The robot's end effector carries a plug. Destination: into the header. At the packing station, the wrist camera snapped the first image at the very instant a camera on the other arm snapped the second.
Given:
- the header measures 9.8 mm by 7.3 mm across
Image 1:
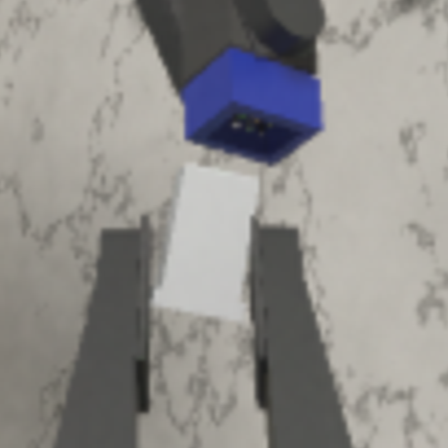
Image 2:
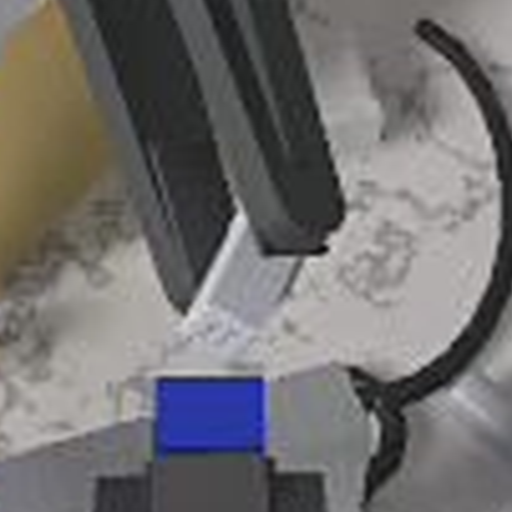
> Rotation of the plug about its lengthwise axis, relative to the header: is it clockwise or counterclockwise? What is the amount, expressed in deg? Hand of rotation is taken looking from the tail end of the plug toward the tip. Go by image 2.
counterclockwise, 21°
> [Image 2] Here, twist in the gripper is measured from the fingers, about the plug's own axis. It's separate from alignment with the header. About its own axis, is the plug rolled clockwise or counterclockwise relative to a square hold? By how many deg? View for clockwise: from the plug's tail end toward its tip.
clockwise, 9°
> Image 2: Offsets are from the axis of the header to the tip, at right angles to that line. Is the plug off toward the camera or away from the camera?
toward the camera
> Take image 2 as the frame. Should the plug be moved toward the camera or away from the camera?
away from the camera
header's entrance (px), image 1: [253, 135]
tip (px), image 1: [218, 172]
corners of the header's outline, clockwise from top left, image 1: [204, 138], [236, 111], [303, 132], [269, 157]
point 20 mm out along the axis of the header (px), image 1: [260, 292]
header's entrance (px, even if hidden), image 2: [209, 404]
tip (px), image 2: [218, 334]
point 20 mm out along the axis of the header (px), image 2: [207, 238]
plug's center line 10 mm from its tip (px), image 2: [256, 258]
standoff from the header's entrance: 5.8 mm
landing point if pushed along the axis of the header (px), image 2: [219, 385]
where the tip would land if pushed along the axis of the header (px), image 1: [217, 129]
